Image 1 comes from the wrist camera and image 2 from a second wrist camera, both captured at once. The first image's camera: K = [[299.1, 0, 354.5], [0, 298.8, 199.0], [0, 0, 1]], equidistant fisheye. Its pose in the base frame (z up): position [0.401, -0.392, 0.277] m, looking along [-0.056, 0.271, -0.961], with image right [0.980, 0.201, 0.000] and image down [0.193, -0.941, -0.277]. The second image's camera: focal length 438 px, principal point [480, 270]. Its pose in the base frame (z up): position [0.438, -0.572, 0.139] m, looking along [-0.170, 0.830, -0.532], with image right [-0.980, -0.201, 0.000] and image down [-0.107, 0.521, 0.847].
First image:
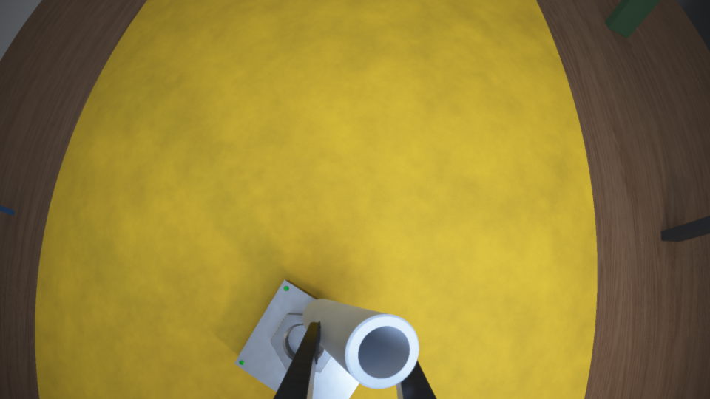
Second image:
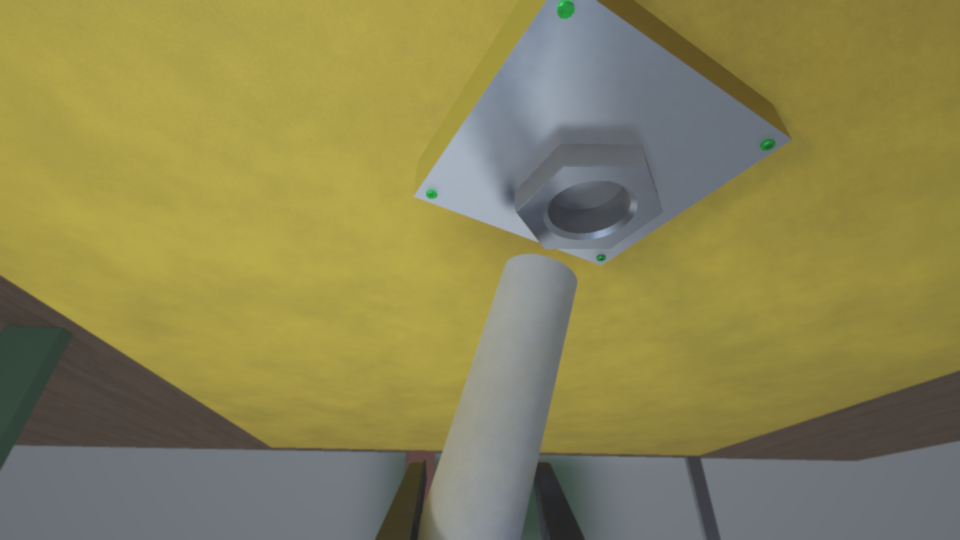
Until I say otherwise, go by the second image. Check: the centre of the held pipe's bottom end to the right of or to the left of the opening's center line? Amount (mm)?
22.3 mm left
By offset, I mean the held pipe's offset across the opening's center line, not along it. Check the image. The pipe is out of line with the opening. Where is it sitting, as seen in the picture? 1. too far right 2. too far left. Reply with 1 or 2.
2
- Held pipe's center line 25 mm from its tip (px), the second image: [525, 329]
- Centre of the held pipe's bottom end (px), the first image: [322, 318]
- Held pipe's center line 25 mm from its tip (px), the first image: [329, 322]
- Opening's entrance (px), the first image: [303, 344]
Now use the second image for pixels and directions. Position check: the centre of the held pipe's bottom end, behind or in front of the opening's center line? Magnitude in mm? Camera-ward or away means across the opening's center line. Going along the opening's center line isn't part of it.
19.7 mm behind
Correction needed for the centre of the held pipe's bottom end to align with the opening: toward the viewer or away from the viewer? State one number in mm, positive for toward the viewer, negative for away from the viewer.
19.7
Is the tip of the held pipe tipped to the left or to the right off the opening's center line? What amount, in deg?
17 degrees right
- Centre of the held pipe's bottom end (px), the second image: [540, 276]
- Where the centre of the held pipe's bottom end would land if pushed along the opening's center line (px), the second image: [537, 249]
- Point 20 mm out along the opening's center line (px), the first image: [298, 349]
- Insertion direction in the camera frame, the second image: [0.00, -0.85, 0.53]
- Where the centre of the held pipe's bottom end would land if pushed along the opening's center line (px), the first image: [324, 316]
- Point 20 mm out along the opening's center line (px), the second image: [596, 255]
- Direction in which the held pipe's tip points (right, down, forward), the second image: [0.30, -0.81, 0.51]
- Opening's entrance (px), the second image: [589, 213]
